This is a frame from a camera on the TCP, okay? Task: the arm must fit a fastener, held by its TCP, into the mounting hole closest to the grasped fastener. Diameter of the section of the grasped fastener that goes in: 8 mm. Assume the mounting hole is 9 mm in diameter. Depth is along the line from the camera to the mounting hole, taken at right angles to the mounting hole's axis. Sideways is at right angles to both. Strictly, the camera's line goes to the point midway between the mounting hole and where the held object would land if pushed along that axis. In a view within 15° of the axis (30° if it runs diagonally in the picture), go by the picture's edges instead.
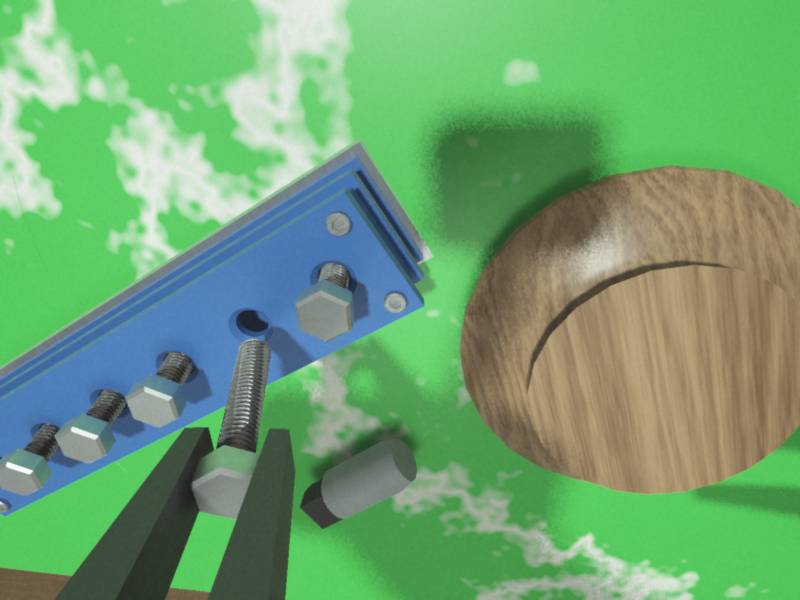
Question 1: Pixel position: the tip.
(255, 350)
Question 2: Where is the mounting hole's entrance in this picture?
(250, 326)
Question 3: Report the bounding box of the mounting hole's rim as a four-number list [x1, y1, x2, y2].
[234, 313, 267, 340]
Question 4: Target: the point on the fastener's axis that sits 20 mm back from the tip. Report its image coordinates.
(244, 405)
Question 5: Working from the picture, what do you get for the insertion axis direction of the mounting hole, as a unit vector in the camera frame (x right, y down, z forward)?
[0.03, -0.53, 0.85]
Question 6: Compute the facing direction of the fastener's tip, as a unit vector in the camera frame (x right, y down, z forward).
[-0.11, -0.53, 0.84]
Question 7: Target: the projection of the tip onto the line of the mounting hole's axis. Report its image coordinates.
(237, 354)
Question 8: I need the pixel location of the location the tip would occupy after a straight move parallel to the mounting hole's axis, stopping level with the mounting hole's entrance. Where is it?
(267, 322)
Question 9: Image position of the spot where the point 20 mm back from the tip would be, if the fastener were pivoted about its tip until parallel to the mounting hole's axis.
(231, 405)
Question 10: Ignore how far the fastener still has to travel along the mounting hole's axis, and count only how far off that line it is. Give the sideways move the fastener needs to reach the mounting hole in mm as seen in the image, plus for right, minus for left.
-3.5 mm
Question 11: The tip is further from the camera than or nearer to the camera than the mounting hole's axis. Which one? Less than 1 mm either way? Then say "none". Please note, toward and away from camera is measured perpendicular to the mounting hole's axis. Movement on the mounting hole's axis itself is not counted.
nearer
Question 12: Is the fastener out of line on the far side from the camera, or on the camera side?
On the camera side, 3.5 mm.
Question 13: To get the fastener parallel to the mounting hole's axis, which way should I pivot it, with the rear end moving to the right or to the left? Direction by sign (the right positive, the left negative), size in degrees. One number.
-7
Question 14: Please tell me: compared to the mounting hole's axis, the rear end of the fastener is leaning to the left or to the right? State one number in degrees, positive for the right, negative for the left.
7
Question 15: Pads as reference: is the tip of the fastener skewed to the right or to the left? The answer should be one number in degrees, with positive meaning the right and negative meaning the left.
-8
